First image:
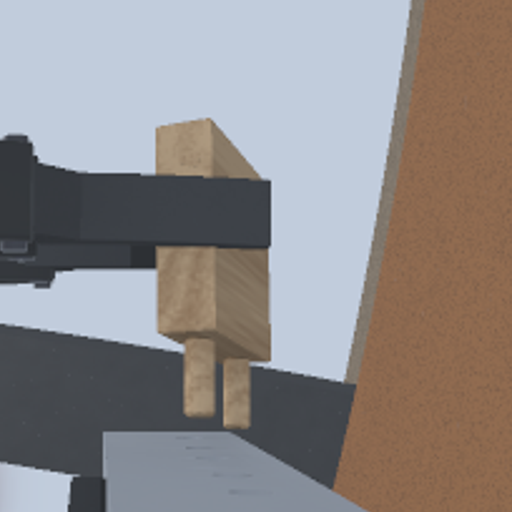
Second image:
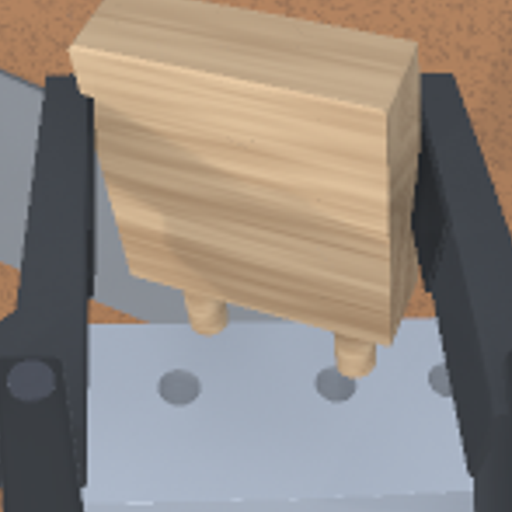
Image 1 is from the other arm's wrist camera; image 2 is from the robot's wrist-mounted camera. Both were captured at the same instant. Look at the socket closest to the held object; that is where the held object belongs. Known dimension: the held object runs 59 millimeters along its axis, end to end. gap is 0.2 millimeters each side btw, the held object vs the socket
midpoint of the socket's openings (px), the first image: [194, 442]
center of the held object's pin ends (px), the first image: [219, 422]
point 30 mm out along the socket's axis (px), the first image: [195, 300]
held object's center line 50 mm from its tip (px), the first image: [216, 194]
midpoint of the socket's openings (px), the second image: [258, 386]
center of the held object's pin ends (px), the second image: [281, 342]
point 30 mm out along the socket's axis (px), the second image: [278, 261]
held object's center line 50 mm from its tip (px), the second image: [248, 101]
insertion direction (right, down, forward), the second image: [-0.01, 0.70, 0.72]
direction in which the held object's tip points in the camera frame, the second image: [0.17, 0.69, 0.70]
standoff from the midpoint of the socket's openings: 0.0044 m
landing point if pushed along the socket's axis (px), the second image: [278, 359]
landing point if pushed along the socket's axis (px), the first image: [218, 444]
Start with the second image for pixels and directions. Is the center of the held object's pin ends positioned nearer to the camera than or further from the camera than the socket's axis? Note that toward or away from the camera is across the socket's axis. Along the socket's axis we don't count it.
further
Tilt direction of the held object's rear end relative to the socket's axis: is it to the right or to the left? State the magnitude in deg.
left, 10°
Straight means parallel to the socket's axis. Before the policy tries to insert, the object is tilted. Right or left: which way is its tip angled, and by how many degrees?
Right, 10 degrees
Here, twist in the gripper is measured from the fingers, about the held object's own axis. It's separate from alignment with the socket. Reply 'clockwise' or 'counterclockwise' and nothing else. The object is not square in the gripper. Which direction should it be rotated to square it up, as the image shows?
counterclockwise
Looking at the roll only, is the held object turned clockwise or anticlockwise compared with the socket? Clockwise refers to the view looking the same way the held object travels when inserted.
clockwise
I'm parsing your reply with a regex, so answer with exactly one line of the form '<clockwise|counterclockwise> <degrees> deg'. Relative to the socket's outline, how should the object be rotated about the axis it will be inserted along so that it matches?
counterclockwise 27 deg
